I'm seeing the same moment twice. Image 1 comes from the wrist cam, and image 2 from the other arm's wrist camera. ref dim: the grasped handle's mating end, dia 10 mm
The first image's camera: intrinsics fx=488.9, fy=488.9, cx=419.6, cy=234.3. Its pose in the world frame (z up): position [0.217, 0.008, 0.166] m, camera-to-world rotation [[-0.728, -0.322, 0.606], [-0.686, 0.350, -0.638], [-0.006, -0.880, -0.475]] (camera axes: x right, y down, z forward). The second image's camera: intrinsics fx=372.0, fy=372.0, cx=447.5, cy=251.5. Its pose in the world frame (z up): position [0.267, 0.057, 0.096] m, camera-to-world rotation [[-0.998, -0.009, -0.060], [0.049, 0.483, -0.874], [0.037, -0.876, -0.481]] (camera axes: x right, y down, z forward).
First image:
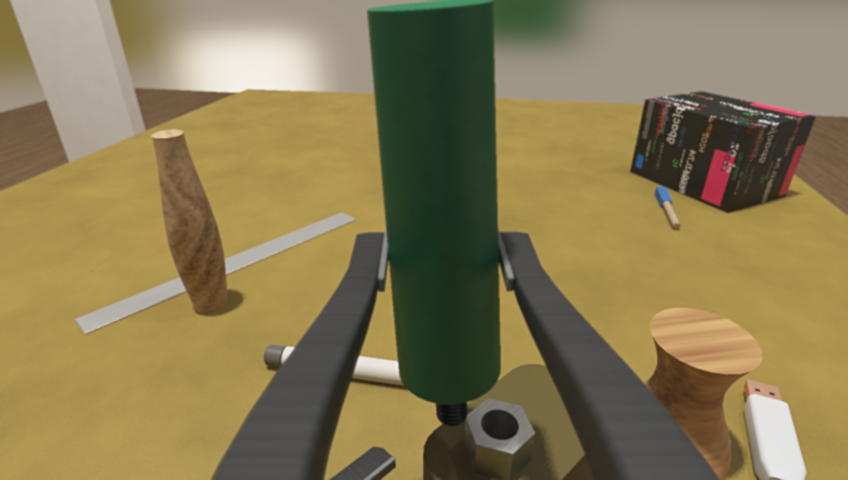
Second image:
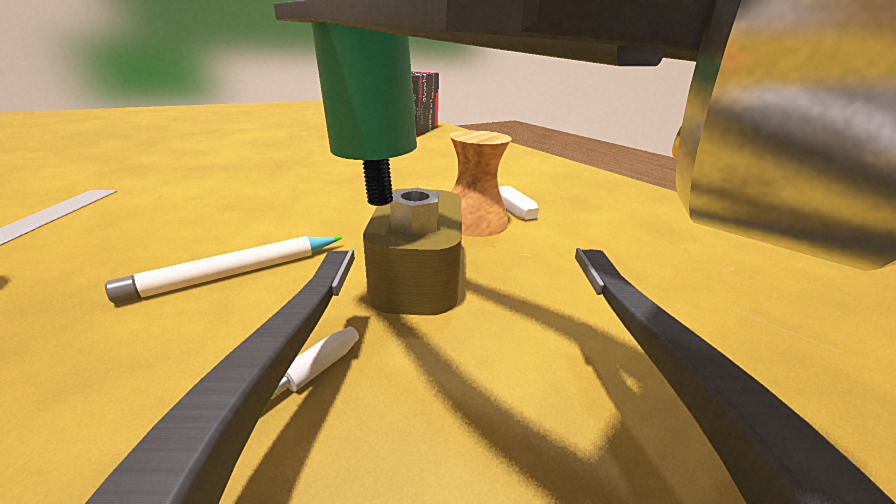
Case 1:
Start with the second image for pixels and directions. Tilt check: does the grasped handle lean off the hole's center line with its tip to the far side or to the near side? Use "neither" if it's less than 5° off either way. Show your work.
If it were straight, the grasped handle would be seen about 69° from end-on
It's seen about 67° from end-on
Its top leans 69 - 67 = 2° to the near side, so its tip points to the far side
So: neither
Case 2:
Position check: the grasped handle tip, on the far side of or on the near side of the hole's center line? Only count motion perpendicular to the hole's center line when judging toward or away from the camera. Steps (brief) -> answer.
The second image: tip at [380, 201], hole at [415, 196]
The first image: tip at [451, 414], hole at [499, 424]
Let g be the gap along the axis, d the offset away from the second image's camera, and s the offset to the right in the second image
s ≈ -13.5 mm
In the second image it looks -2.0 mm out along the axis: 0.94 g + 0.35 d + 0.02 s = -2.0
In the first image it looks -14.9 mm across the axis (right is positive): 0.44 d + 0.9 s = -14.9
Solving: g = 0.5 mm, d = -6.2 mm
So: Near side
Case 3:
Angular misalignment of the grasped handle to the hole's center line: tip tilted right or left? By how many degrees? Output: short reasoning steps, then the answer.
Tip at [380, 201]
50 mm back along its center line: [363, 51]
If it were straight, that would be at [372, 51]
The difference has a component of 8.5 px left
At about 3.26 px/mm, that's 8.5 / 3.26 = 2.6 mm
Its top leans asin(2.6 / 50) = 3° that way, so its tip points right
So: Right, 3°
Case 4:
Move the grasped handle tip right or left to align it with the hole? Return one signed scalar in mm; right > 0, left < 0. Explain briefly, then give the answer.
Tip at [380, 201], hole at [415, 196]
Gap along the axis ≈ 0.4 mm
Pushed straight in, it lands at [380, 202]
Its miss has a component of 34.8 px left
Scale that way ≈ 2.58 px/mm
Offset = 34.8 / 2.58 = 13.5 mm
So: 13.5
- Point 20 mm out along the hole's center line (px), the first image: [504, 375]
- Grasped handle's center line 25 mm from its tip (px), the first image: [448, 353]
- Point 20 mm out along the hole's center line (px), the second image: [414, 145]
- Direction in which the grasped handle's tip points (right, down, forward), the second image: [0.01, 0.86, 0.52]
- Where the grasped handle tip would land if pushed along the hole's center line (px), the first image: [451, 415]
